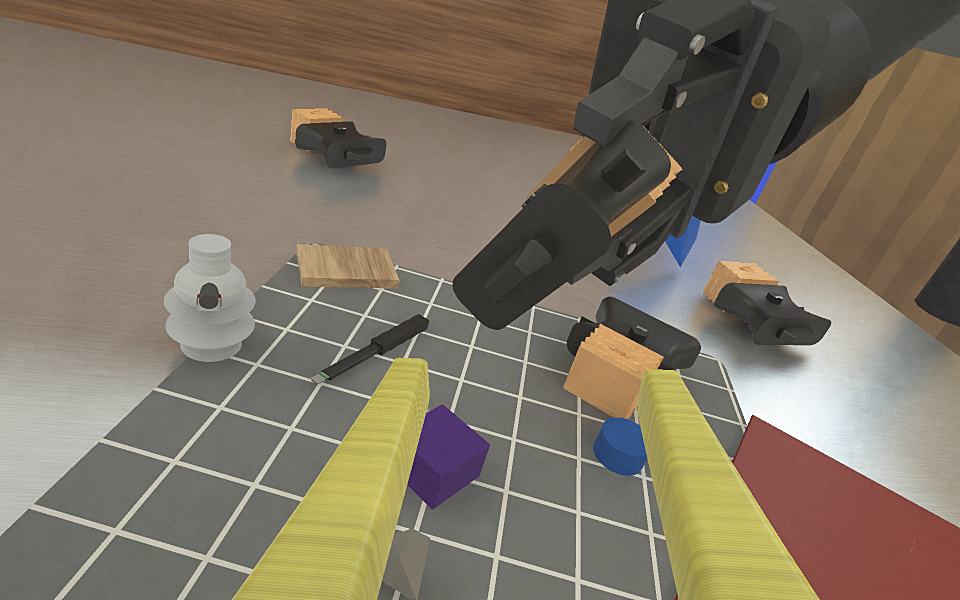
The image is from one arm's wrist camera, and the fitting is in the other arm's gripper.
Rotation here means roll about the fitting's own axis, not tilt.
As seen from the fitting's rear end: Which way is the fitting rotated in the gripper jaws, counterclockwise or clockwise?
counterclockwise
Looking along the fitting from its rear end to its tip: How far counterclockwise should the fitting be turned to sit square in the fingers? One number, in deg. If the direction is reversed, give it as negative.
-29
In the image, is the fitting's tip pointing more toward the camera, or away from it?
toward
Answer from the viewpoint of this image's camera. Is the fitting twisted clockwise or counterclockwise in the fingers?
clockwise
